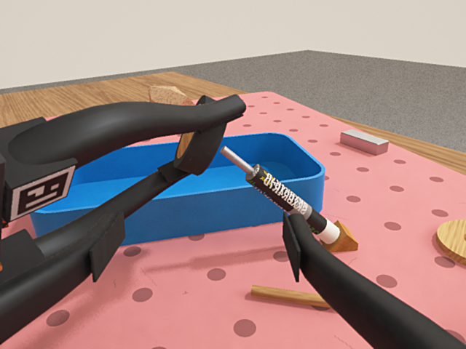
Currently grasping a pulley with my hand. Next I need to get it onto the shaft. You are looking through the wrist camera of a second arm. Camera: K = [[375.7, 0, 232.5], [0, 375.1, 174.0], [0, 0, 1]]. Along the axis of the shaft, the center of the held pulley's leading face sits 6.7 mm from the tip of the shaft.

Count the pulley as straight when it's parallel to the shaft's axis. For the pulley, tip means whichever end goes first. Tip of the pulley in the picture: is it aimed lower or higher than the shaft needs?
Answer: higher
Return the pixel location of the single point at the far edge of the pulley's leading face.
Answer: [205, 135]
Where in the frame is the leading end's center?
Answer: [211, 140]
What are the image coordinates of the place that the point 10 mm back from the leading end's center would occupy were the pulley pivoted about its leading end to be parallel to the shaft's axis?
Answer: [195, 128]
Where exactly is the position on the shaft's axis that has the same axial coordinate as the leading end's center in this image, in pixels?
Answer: [212, 140]
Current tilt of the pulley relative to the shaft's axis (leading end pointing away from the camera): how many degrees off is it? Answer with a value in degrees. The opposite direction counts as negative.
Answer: 0
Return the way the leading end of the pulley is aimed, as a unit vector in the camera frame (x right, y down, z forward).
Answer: [0.88, 0.35, 0.31]
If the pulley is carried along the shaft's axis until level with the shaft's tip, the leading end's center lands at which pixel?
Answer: [222, 149]
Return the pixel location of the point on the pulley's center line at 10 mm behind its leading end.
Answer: [192, 132]
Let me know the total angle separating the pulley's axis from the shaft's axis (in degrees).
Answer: 15
